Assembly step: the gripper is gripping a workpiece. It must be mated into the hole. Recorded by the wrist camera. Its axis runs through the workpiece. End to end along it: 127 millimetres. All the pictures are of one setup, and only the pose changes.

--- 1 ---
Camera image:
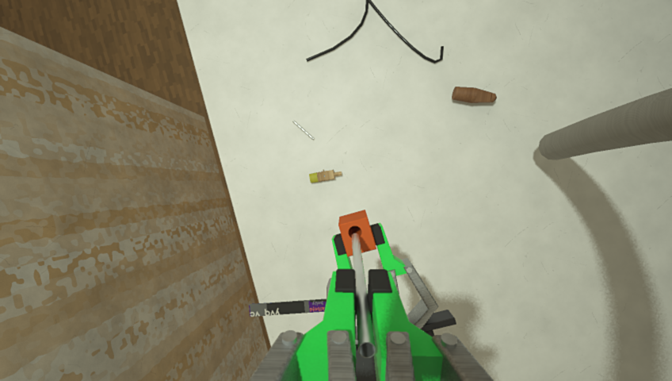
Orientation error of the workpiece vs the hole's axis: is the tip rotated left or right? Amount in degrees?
0°
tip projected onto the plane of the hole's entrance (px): (355, 232)

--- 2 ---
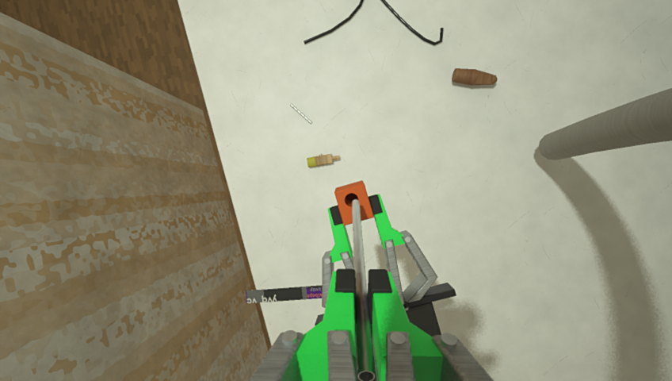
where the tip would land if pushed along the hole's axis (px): (355, 200)

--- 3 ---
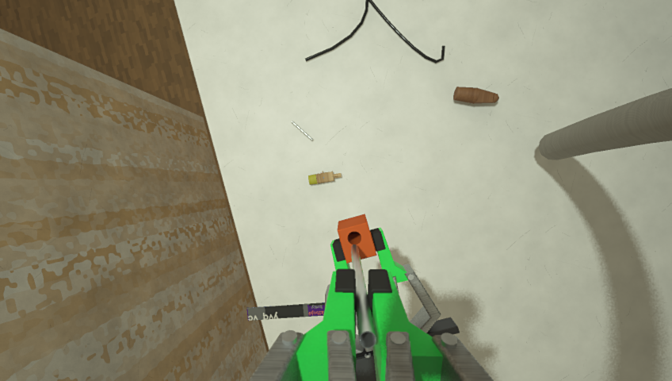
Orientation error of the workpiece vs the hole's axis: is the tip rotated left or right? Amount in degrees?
left, 1°
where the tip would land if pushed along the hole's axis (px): (354, 246)
